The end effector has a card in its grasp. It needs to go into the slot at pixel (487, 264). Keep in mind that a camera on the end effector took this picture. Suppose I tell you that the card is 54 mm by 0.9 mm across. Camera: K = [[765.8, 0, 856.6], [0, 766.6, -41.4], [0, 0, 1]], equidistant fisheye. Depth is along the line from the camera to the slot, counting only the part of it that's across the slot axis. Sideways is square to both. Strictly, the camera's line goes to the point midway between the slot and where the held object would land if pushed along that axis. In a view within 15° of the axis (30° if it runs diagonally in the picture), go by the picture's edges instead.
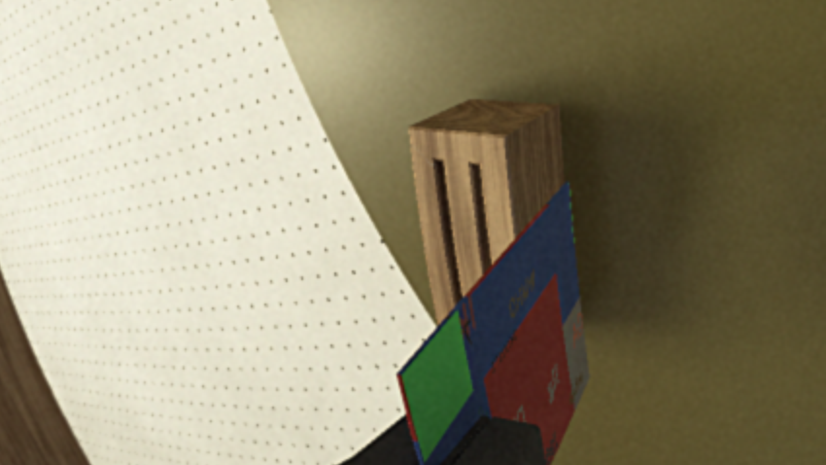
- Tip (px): [577, 285]
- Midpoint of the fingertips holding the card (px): [483, 444]
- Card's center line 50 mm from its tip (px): [510, 397]
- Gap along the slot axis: 0.78 cm
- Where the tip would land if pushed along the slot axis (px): [587, 272]
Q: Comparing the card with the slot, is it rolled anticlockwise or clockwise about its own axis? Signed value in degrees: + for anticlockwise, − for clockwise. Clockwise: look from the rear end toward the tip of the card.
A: -1
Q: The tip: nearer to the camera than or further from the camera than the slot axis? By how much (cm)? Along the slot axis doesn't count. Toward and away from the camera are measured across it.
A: Nearer, 2.06 cm
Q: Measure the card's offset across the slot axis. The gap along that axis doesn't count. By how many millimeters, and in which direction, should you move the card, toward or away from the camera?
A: 20.6 mm away from the camera
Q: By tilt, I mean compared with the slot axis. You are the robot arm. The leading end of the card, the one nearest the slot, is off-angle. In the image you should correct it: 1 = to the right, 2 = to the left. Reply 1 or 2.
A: 1
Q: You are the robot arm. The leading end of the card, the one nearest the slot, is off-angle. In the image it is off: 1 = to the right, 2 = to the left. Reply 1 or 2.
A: 2
